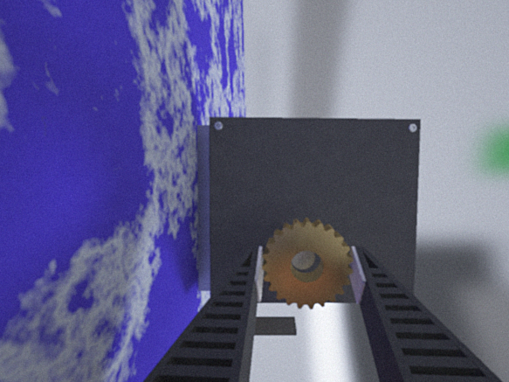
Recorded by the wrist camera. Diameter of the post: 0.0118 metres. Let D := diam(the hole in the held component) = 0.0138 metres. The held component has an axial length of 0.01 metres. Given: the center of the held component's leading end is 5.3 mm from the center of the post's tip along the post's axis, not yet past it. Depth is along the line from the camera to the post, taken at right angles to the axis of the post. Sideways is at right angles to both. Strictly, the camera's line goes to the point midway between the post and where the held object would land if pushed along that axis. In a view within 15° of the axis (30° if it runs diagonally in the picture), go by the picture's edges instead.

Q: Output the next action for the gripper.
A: Swing the held component's rear end 6° right, pivoting on its leading end. Move the held component 0.8 mm left. Then slide it straight on.
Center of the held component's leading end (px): (305, 258)
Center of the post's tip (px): (302, 257)
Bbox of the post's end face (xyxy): [290, 245, 314, 269]
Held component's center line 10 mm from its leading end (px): (307, 266)
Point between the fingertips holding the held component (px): (305, 257)
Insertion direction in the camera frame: [-0.02, -0.05, 1.00]
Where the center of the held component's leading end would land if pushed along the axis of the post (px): (303, 255)
